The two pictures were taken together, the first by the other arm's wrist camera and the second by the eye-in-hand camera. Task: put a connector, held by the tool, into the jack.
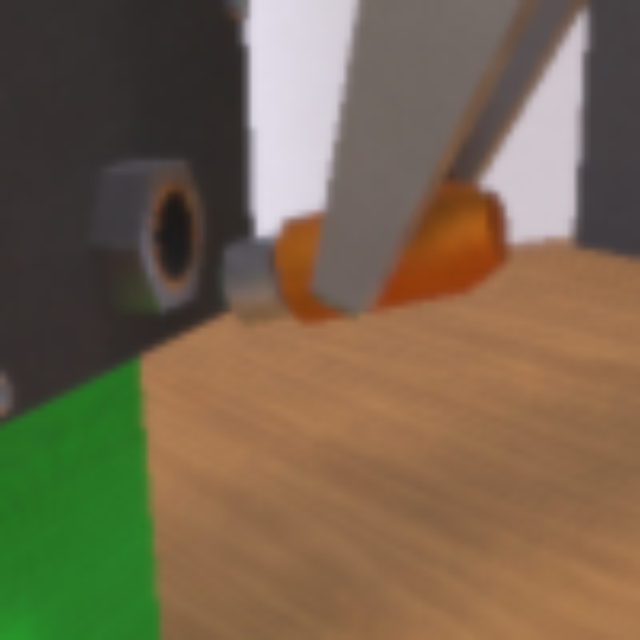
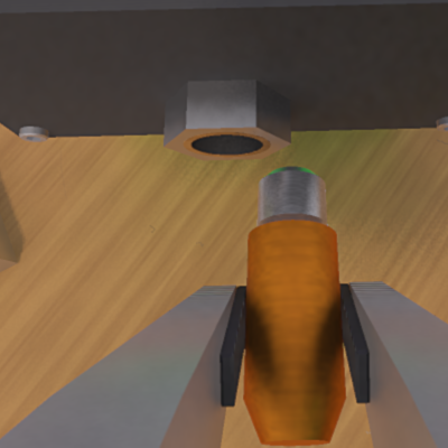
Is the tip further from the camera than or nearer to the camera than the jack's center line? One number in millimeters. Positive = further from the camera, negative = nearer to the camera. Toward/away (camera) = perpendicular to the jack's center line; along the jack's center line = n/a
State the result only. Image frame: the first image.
15.0
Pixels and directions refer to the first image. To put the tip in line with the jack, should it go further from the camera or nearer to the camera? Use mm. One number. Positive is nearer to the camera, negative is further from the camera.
15.0
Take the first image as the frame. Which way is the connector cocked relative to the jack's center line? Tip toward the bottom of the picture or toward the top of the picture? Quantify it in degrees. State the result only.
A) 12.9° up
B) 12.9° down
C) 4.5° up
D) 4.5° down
B
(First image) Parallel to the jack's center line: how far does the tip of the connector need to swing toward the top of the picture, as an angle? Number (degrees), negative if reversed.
12.9
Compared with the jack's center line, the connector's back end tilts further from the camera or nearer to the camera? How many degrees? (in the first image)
nearer, 3.1°
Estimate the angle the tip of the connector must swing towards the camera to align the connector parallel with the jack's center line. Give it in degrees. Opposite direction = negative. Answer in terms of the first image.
3.1
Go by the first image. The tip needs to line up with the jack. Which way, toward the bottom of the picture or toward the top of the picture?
up
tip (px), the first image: [231, 286]
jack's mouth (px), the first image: [174, 236]
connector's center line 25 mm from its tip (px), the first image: [355, 259]
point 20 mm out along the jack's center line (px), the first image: [279, 239]
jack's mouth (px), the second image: [227, 145]
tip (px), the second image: [291, 177]
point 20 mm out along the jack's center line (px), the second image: [225, 243]
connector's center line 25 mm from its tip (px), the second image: [293, 290]
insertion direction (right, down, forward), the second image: [-0.02, -0.93, 0.35]
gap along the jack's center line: 4.5 mm
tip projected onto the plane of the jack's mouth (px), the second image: [291, 157]
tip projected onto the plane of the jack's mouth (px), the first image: [209, 285]
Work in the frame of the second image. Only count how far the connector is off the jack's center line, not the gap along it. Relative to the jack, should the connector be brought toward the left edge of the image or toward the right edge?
It should be brought toward the left edge.
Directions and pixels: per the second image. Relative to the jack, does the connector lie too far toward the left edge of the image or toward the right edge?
It lies too far toward the right edge.
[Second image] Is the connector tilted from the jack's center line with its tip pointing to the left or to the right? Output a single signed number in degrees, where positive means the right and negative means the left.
1.2
